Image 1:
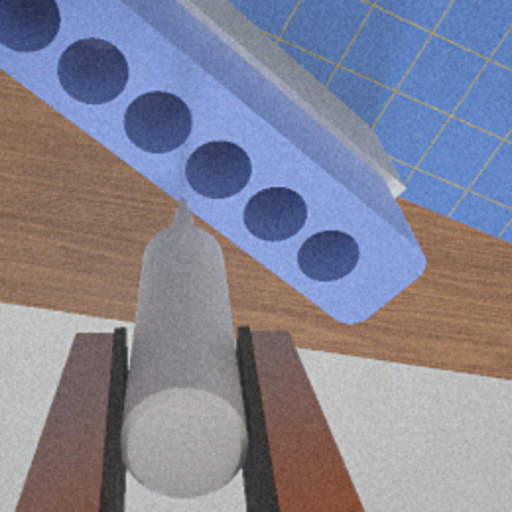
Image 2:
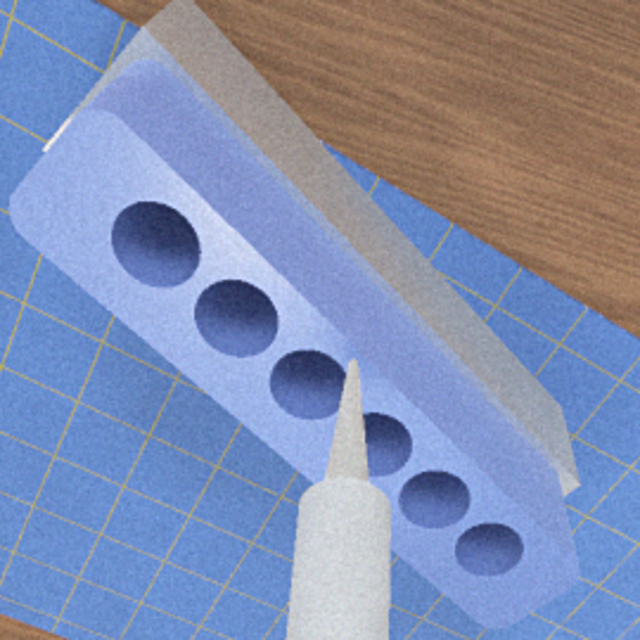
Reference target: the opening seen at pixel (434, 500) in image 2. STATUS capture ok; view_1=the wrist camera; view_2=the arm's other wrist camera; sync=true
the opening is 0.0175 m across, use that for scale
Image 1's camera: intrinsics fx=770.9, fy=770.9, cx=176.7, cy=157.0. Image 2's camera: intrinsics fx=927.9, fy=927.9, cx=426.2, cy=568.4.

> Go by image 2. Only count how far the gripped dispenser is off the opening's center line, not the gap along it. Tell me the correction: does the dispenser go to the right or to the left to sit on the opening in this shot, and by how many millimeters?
To the right, 19.2 millimeters
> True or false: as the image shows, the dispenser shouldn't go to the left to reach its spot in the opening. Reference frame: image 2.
True
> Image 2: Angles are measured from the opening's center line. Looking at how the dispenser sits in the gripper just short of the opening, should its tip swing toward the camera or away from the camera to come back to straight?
Its tip should swing 13° away from the camera.
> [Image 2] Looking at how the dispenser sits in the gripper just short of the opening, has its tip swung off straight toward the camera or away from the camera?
Its tip has swung 13° toward the camera.
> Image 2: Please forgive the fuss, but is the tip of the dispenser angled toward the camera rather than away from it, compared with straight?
Yes
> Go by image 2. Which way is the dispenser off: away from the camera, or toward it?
toward
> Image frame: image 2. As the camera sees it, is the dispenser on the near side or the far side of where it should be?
the near side
